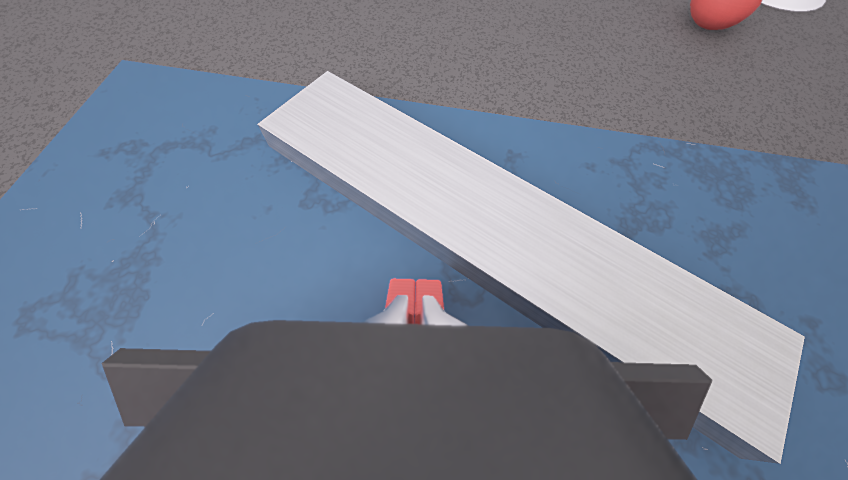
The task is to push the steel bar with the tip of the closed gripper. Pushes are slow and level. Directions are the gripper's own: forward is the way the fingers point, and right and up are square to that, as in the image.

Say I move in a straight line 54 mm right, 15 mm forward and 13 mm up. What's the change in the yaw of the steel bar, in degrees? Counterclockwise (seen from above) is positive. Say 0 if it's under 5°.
16
